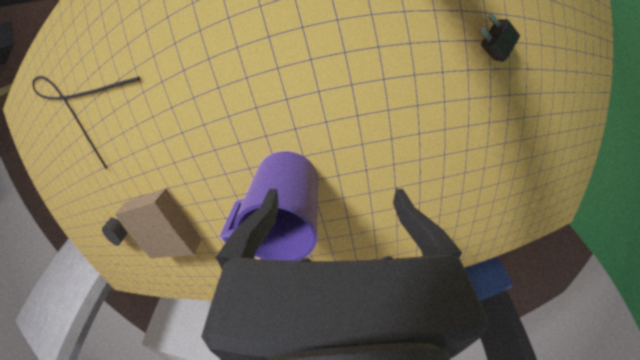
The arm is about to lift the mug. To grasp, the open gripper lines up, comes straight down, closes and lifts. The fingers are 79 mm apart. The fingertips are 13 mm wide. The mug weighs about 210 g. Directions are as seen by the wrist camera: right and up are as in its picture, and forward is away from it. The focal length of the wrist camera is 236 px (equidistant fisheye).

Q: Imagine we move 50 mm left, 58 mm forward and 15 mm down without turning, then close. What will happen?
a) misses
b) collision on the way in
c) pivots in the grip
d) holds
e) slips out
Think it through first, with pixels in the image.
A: Open fingertips: (238, 206) and (320, 208)
Their height above the table: 63 mm
Way in: clear.
The fingers overlap it by 30 mm from their tips.
Width at the pads: 71 mm
Once gripped, the pads press on it about 10° from head-on.
Weight: about 210 g
Center of mass: (277, 201), 13 mm horizontally from the middle of where it's gripped
The pads can hold that.
Answer: d

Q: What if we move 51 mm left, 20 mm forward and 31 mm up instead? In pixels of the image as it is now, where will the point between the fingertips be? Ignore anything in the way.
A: (268, 153)

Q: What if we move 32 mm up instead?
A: (336, 148)

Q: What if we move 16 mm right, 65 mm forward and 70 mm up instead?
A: (347, 119)

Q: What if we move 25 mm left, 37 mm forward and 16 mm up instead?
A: (303, 173)
